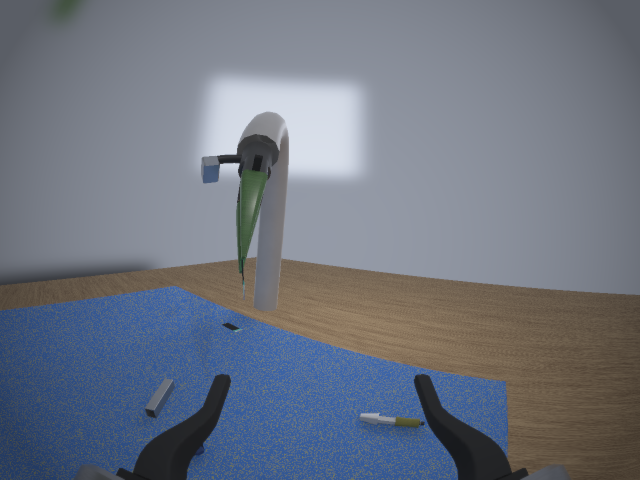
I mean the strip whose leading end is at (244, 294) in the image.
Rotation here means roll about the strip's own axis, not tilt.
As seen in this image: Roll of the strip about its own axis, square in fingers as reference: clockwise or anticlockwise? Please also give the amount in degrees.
Anticlockwise, 4°
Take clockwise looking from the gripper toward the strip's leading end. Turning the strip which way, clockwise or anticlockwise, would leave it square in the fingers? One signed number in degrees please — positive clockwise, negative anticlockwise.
-4
